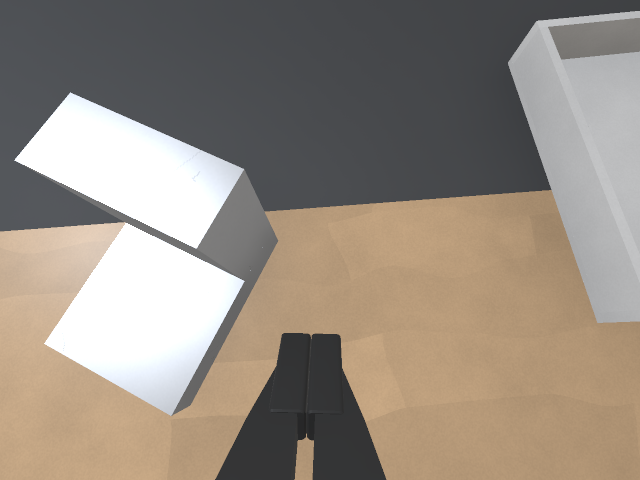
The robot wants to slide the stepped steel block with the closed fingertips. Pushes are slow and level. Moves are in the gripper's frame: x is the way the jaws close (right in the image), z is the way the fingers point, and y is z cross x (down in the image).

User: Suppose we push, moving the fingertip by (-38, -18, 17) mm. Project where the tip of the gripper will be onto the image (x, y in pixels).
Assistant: (217, 277)

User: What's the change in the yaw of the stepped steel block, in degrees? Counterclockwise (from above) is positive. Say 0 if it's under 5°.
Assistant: 0
